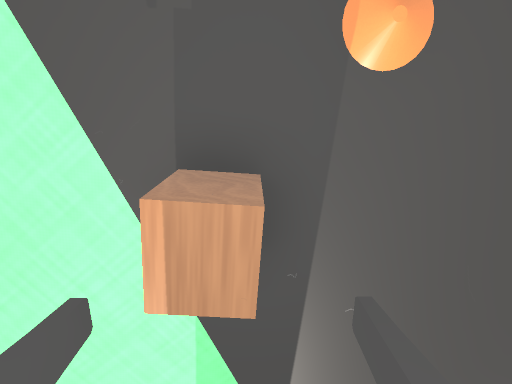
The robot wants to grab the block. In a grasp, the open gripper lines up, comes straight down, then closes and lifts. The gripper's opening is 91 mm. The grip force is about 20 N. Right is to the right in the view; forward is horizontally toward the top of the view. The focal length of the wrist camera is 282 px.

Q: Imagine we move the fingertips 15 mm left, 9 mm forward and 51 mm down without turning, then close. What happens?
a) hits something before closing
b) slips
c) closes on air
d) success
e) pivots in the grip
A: d
